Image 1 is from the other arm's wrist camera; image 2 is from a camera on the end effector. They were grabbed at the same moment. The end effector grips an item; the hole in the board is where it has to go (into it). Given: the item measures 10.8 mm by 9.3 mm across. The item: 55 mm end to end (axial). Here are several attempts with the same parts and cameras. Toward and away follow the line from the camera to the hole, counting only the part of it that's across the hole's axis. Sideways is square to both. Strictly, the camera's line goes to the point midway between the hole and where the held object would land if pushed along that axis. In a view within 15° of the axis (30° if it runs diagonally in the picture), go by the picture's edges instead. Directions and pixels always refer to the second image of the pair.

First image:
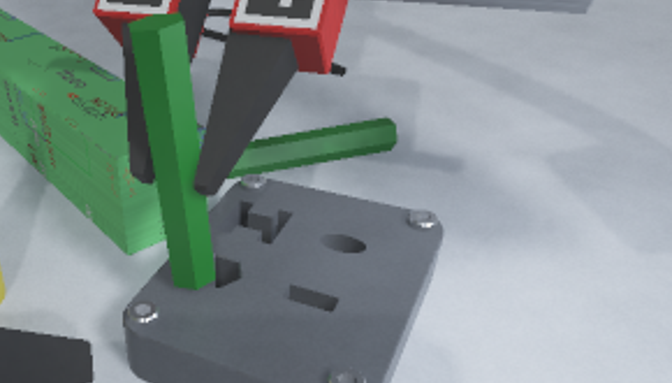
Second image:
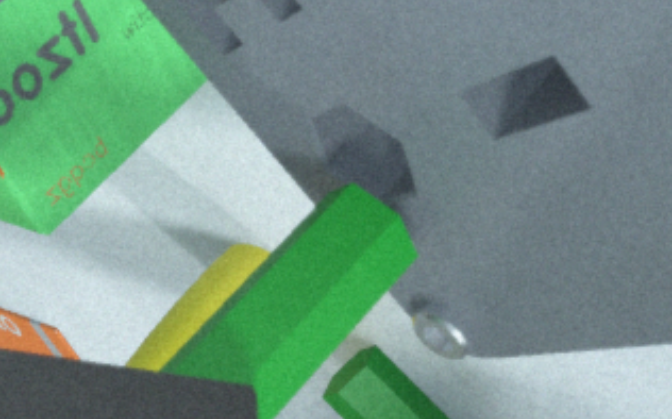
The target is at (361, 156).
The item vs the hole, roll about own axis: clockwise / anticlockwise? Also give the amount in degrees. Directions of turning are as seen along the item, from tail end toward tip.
5 degrees anticlockwise
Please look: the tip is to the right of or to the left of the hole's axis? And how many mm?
4.9 mm right
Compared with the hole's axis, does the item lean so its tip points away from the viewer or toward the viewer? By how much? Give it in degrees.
6 degrees toward
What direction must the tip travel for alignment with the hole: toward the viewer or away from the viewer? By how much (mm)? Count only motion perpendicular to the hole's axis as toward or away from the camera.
4.6 mm toward
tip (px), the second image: (373, 223)
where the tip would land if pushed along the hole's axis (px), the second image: (384, 210)
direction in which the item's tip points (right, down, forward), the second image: [0.63, -0.69, 0.36]
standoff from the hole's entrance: 1.9 mm

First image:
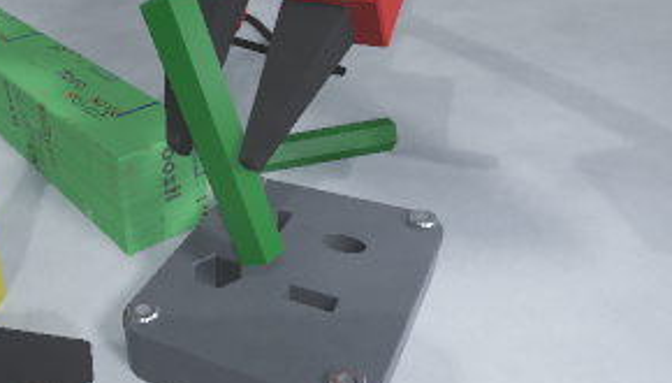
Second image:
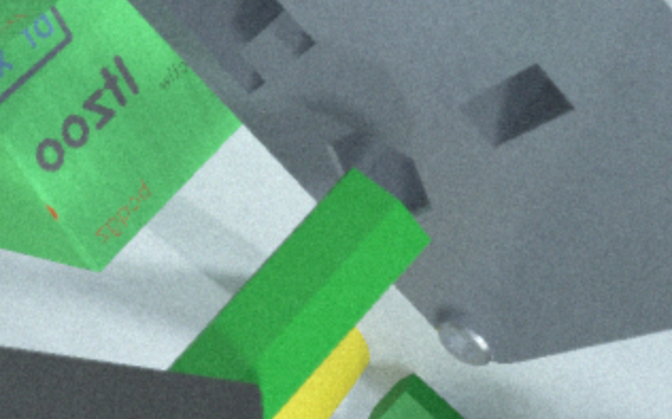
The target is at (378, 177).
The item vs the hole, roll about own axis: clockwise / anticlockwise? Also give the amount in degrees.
8 degrees anticlockwise
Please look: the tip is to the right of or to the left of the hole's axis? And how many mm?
2.4 mm right
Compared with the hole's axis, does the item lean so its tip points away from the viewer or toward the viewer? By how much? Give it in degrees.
20 degrees toward
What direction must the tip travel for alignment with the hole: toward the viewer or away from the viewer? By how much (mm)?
10.1 mm away
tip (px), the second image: (386, 206)
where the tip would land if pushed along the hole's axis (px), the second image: (435, 147)
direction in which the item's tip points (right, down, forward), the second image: [0.66, -0.74, 0.14]
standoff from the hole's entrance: 8.4 mm

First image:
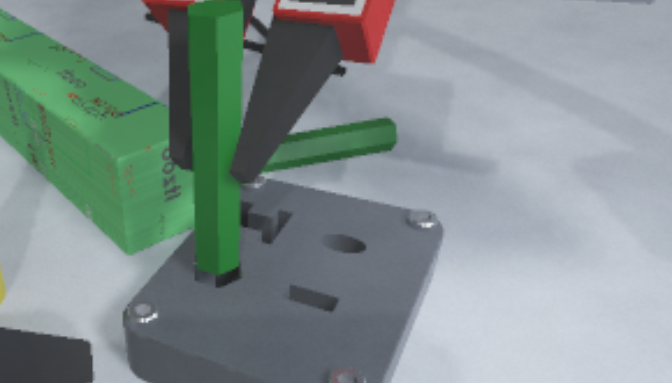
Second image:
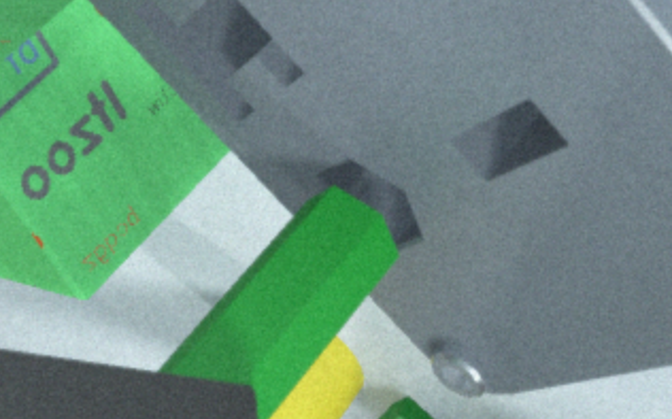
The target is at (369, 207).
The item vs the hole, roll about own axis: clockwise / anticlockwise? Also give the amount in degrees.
0 degrees
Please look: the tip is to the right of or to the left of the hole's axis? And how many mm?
0.0 mm
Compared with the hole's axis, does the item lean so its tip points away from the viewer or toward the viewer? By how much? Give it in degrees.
0 degrees
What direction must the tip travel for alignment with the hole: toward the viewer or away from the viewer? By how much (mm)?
0.0 mm
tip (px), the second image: (353, 227)
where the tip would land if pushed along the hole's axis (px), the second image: (369, 207)
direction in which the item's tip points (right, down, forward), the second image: [0.56, -0.69, 0.47]
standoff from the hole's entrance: 2.9 mm

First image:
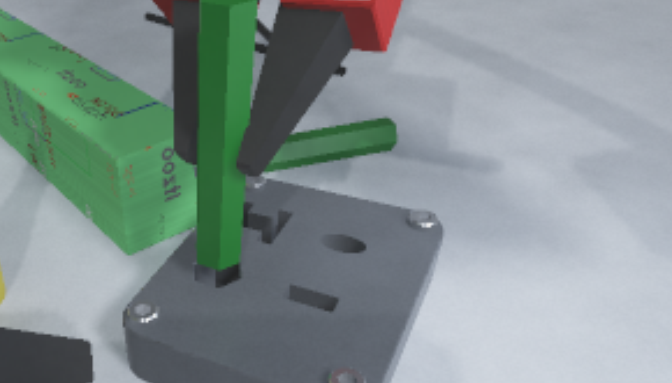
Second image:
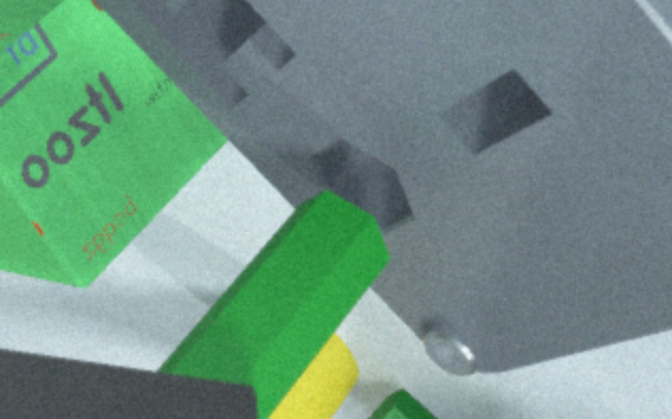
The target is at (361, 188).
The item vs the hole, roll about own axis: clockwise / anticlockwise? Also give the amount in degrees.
1 degree clockwise
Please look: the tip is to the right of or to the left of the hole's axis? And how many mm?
1.5 mm right
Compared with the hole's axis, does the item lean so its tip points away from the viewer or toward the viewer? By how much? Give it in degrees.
2 degrees away
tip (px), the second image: (344, 231)
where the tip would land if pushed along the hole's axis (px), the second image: (374, 195)
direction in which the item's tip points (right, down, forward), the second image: [0.53, -0.67, 0.52]
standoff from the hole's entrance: 5.6 mm

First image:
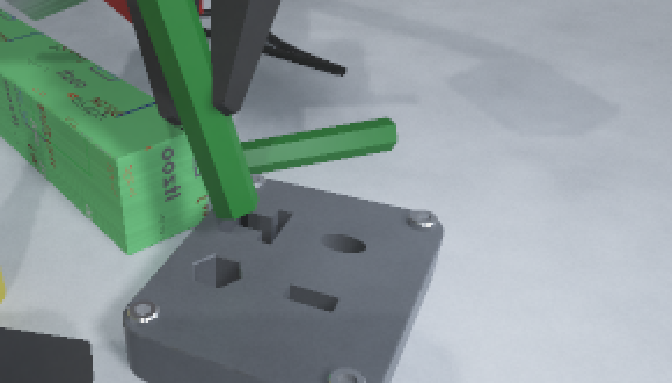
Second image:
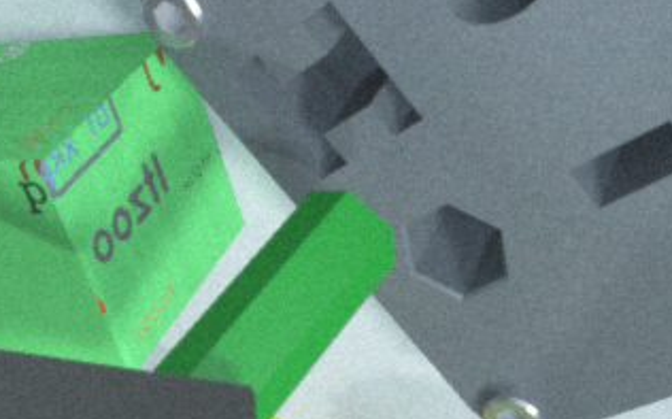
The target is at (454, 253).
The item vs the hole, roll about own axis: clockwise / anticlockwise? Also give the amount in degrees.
13 degrees clockwise
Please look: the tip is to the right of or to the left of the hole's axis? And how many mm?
10.2 mm left
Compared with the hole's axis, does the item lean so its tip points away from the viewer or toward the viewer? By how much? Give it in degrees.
18 degrees toward
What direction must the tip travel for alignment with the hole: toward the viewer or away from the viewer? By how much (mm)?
5.0 mm away
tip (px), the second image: (353, 227)
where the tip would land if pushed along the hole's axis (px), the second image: (386, 173)
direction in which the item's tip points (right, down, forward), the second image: [0.56, -0.69, 0.47]
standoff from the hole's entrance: 10.0 mm

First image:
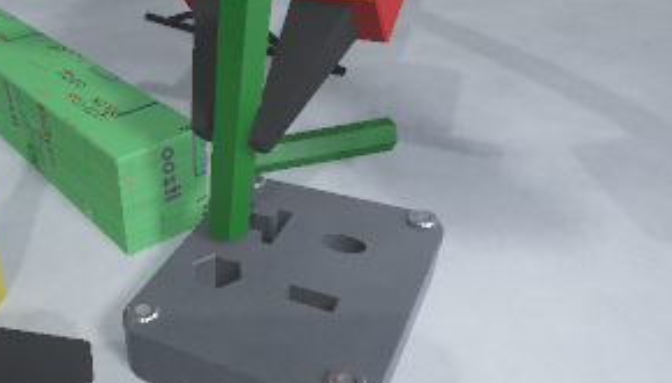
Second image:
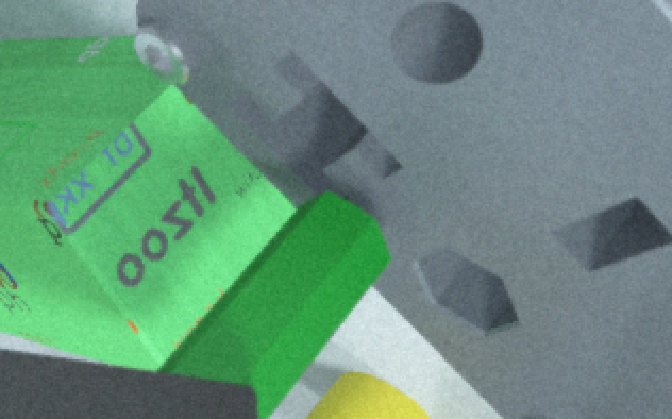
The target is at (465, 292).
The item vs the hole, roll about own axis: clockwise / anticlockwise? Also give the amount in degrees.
2 degrees clockwise
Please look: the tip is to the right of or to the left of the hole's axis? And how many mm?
12.9 mm left
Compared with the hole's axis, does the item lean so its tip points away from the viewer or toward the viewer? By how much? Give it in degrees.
3 degrees away
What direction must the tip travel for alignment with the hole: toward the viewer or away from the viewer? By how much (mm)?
0.0 mm
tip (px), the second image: (345, 232)
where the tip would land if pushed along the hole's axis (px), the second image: (362, 212)
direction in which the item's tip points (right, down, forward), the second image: [0.53, -0.67, 0.52]
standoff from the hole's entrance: 3.1 mm
